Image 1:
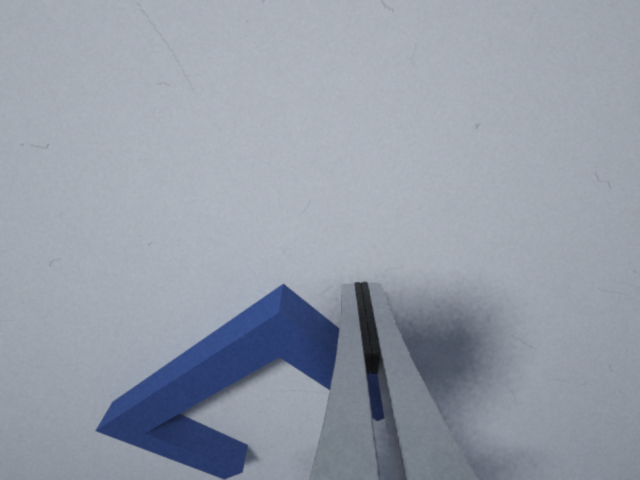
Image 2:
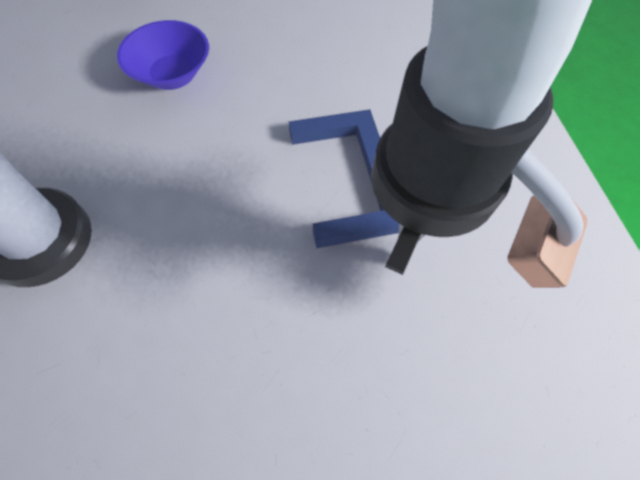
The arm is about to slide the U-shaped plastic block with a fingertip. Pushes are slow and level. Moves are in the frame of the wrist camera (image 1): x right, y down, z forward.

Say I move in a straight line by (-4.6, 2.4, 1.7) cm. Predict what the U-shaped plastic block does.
It slides, and turns counterclockwise by about 10° (seen from above).

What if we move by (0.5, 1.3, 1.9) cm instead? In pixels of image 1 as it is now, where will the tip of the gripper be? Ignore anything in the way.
(366, 313)

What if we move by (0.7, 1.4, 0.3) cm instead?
(376, 328)
